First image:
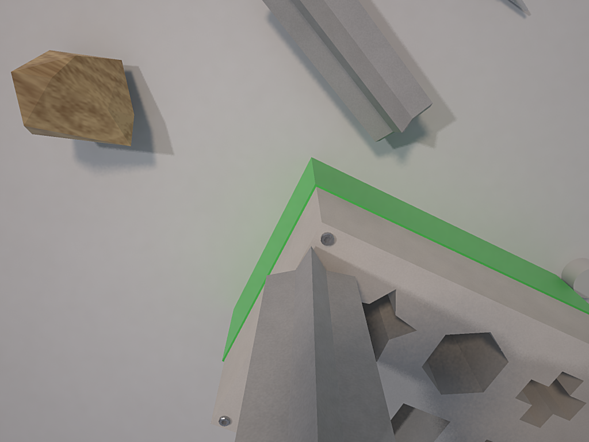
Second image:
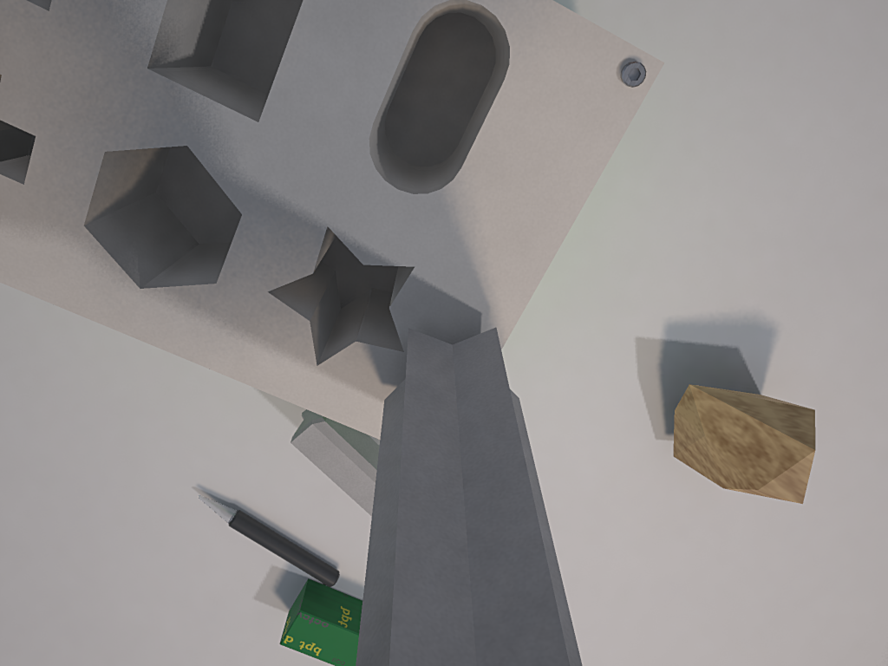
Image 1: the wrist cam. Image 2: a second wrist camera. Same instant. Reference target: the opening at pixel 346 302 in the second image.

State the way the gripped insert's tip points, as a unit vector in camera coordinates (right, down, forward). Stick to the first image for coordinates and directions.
[0.02, -0.32, 0.95]
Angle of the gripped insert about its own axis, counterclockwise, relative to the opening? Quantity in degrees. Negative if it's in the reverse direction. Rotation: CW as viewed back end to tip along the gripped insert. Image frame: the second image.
26
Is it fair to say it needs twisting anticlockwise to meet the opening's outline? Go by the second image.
No
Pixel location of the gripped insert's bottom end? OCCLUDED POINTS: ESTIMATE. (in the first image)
(310, 287)
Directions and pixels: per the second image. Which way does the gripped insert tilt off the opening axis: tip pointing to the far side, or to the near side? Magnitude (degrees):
3 deg to the near side
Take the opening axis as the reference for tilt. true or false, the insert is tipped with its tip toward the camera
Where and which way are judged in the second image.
true
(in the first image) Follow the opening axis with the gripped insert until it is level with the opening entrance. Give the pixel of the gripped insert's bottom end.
(310, 284)
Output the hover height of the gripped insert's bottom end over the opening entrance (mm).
2.6
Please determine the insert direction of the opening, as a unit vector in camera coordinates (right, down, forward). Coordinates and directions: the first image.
[0.00, -0.38, 0.93]
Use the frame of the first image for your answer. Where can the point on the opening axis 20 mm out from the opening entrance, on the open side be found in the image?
(379, 353)
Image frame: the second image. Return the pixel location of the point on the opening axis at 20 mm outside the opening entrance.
(335, 330)
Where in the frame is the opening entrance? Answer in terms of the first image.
(372, 325)
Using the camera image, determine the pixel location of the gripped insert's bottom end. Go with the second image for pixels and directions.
(451, 377)
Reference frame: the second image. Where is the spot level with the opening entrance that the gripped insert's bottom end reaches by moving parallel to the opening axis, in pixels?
(451, 373)
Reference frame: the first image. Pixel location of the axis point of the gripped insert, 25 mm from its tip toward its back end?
(311, 317)
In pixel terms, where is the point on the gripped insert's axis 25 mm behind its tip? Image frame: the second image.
(455, 428)
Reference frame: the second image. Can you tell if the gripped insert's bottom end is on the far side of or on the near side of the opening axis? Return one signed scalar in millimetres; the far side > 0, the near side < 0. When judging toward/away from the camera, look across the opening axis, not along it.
16.4
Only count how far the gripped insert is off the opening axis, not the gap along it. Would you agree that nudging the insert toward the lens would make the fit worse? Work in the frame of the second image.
No
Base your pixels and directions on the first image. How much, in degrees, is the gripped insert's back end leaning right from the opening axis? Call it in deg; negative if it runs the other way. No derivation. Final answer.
-1
